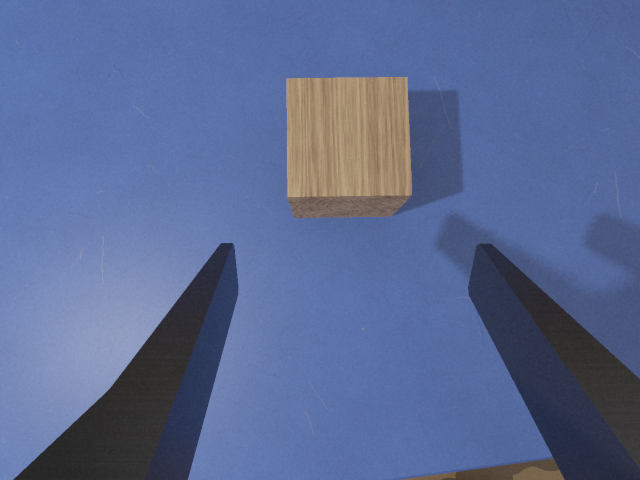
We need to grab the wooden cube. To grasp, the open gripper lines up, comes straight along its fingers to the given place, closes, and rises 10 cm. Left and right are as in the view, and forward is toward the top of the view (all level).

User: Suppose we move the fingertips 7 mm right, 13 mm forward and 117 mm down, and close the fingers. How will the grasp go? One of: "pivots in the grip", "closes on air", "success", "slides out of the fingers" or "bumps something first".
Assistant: closes on air

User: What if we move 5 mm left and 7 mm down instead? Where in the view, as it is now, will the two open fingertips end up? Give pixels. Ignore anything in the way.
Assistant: [221, 268] and [443, 268]

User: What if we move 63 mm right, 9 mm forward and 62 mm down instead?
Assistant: [416, 253] and [568, 253]

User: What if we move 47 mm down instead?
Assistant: [259, 273] and [427, 274]

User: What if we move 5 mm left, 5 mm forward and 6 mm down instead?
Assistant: [224, 250] and [446, 251]

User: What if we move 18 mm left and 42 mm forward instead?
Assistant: [174, 115] and [400, 115]

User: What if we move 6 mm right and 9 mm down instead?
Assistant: [262, 268] and [481, 268]

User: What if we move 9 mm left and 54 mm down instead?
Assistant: [239, 274] and [399, 274]

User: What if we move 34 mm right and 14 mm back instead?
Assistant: [365, 321] and [603, 321]
